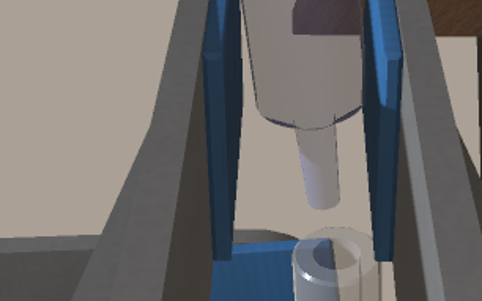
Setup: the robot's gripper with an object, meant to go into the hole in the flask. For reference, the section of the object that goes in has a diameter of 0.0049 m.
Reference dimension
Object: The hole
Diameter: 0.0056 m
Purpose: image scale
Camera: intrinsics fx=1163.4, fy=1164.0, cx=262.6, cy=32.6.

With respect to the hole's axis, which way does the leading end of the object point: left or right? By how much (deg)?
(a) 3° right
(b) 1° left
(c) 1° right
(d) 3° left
a

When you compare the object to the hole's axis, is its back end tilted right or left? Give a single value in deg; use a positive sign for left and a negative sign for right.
+3

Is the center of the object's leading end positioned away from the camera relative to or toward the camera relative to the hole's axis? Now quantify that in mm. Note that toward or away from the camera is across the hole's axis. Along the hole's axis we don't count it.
away, 6.8 mm

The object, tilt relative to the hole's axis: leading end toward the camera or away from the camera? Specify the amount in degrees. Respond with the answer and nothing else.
0°

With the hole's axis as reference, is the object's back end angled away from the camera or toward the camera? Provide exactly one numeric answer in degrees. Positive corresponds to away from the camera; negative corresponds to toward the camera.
0
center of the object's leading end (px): x=323, y=199
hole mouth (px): x=336, y=253
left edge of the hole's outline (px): x=312, y=254
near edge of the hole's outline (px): x=337, y=269
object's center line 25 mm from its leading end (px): x=302, y=19
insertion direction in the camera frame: [0.06, 0.86, 0.50]
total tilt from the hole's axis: 3°
